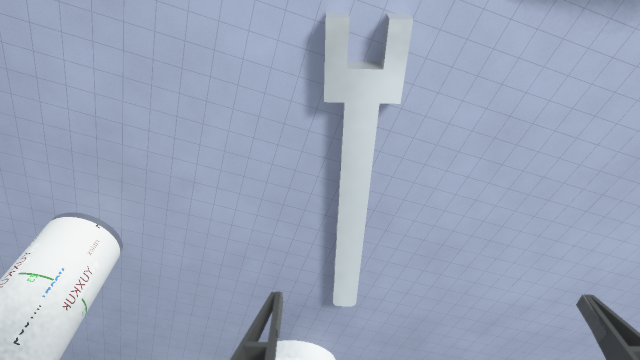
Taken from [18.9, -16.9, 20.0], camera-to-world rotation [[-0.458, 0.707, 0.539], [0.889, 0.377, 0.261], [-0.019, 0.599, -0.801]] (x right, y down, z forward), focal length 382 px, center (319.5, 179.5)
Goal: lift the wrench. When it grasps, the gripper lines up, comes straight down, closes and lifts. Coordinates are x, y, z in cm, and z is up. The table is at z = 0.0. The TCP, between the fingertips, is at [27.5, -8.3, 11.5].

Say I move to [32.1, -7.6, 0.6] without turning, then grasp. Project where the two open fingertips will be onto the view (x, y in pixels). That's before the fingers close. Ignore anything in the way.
[280, 198] and [440, 199]

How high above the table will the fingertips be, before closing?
0.6 cm

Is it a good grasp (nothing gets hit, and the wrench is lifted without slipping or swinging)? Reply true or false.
true

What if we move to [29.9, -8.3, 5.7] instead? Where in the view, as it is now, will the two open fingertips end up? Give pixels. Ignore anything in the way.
[275, 226] and [480, 227]

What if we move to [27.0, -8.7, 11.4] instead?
[277, 281] and [579, 284]

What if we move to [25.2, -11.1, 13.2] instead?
[214, 273] and [607, 277]

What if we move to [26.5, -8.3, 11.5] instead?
[294, 281] and [602, 284]

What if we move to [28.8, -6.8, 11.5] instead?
[302, 326] and [575, 329]

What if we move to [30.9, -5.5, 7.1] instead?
[312, 276] and [517, 278]
